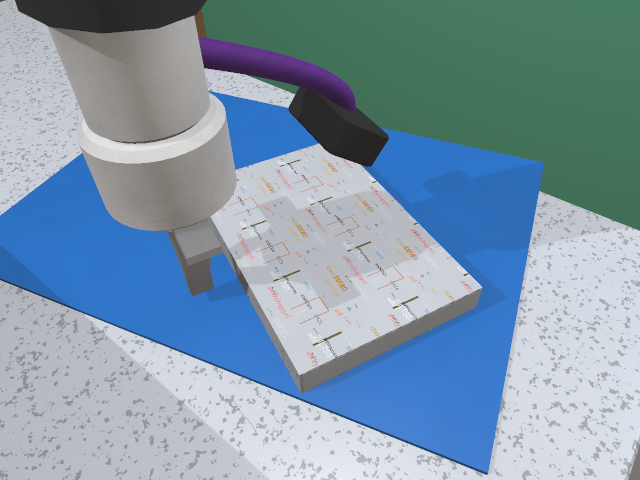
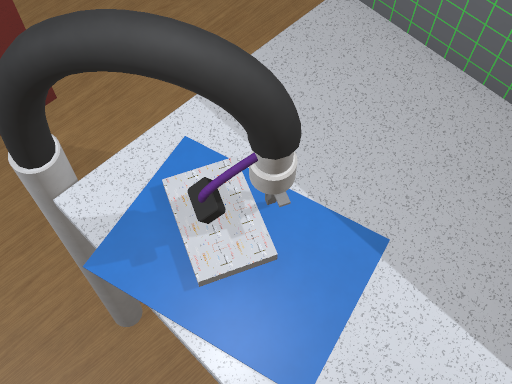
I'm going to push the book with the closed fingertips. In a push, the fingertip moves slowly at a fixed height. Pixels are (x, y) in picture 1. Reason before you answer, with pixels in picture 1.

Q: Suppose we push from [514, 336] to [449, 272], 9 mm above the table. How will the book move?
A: Center of mass: [321, 240]
Looking along the push, its line passes 62 mm right of the center of mass.
Pushing on the right turns it counterclockwise.
Answer: It slides, and turns counterclockwise by about 10° (seen from above).
